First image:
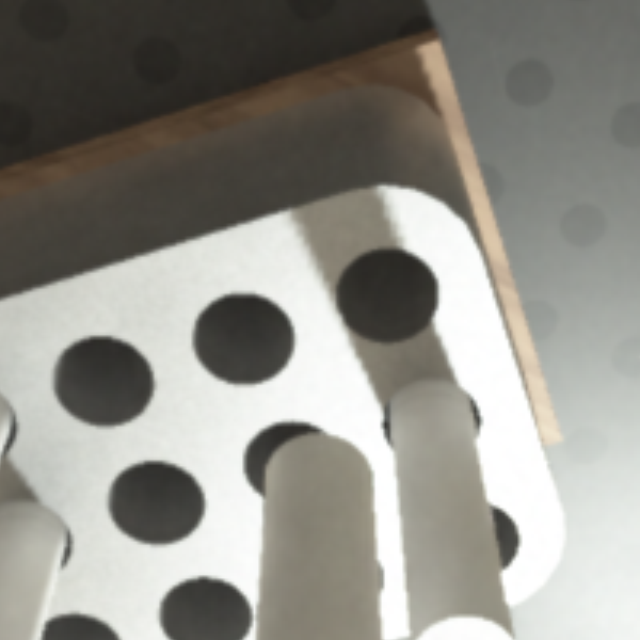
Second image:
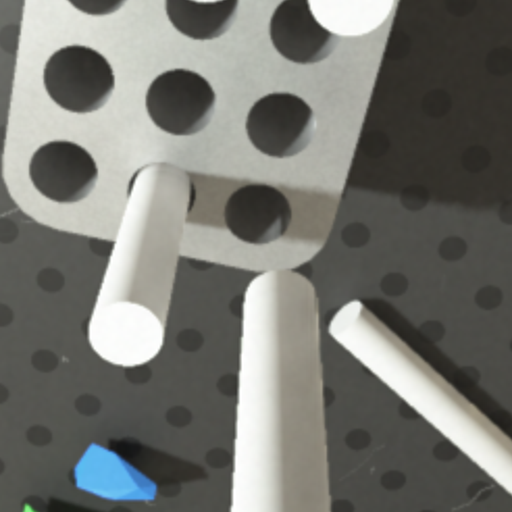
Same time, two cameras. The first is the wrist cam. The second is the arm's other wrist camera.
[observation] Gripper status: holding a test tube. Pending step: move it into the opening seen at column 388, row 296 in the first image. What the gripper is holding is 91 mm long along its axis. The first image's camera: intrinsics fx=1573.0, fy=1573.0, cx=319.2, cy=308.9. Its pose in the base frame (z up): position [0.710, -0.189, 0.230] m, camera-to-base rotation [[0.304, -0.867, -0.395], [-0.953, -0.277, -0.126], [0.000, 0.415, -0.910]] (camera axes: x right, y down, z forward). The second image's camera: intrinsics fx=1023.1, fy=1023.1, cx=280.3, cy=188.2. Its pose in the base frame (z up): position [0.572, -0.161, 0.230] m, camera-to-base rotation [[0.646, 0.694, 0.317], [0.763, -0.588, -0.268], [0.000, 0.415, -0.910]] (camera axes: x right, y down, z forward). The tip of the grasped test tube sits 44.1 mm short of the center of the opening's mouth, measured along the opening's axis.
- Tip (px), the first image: (319, 476)
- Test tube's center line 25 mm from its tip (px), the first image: (319, 626)
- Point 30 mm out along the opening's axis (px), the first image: (399, 409)
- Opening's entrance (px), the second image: (257, 214)
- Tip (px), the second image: (281, 297)
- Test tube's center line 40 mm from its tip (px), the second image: (281, 471)
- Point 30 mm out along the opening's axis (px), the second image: (254, 292)
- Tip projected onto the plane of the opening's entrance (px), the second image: (281, 180)
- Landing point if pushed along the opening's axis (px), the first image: (319, 296)

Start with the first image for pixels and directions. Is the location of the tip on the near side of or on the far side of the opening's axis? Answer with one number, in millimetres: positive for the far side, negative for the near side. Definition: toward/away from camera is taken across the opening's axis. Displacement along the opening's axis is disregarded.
-0.5

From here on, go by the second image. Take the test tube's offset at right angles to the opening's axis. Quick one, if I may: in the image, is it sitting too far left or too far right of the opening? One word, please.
right

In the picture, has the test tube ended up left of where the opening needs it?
No
